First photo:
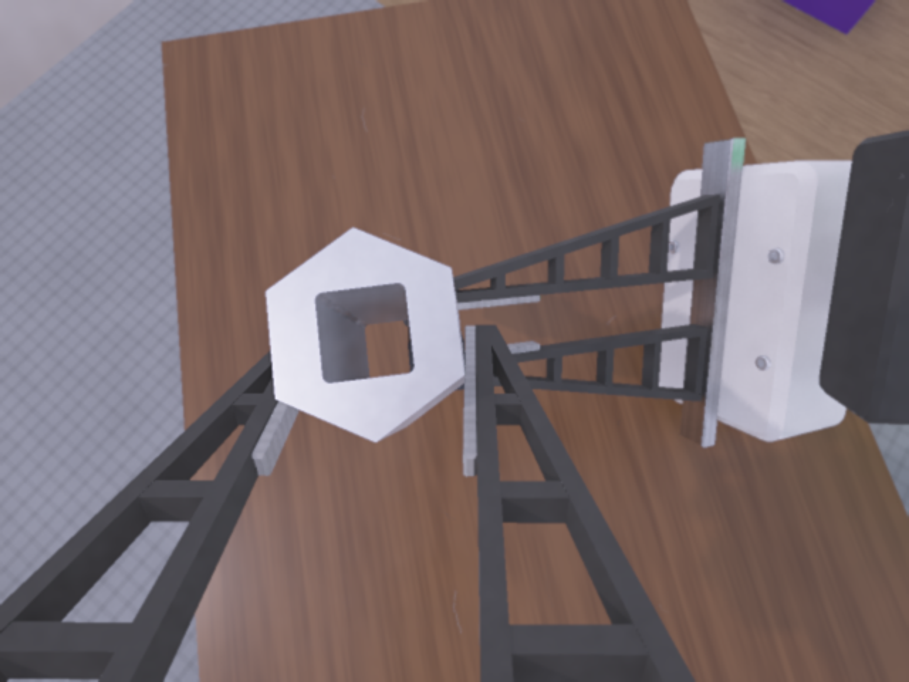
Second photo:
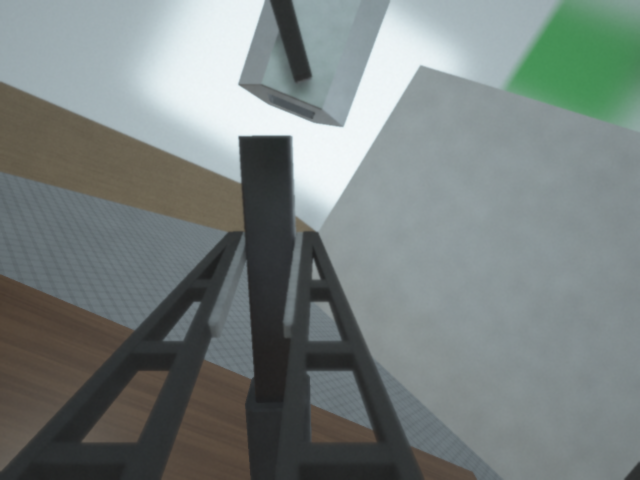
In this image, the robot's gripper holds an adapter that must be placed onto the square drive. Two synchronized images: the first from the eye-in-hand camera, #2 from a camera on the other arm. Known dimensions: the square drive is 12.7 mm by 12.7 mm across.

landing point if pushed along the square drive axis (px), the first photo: (399, 342)
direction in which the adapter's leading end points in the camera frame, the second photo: [-0.35, 0.93, 0.14]
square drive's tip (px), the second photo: (267, 135)
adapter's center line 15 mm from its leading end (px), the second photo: (310, 52)

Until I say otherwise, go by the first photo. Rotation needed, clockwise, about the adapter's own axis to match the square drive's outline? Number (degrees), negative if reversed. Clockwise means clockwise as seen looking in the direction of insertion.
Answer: +3

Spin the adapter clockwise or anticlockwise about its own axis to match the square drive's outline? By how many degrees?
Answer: 3 deg clockwise
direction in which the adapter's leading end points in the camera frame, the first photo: [0.01, 0.10, 0.99]
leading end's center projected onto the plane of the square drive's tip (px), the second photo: (292, 136)
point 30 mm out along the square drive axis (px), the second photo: (260, 4)
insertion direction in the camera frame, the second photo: [0.01, 0.97, 0.25]
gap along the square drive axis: 8 mm
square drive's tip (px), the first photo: (437, 365)

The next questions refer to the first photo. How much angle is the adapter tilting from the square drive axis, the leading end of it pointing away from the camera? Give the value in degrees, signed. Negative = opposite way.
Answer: +21
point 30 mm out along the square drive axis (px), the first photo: (446, 418)

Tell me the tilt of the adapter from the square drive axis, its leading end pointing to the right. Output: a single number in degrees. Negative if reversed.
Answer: +5
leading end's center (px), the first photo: (398, 352)
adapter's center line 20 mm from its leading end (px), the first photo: (382, 343)
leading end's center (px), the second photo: (291, 107)

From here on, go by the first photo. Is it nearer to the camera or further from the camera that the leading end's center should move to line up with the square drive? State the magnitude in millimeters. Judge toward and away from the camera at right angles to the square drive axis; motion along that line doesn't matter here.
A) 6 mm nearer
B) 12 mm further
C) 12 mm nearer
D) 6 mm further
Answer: D
